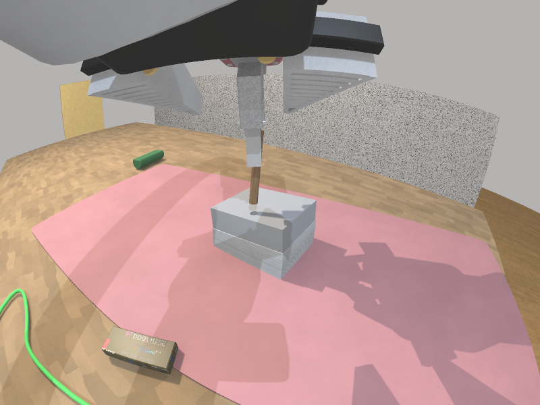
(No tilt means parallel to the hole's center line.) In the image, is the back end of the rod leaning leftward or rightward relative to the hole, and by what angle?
Rightward, 7°
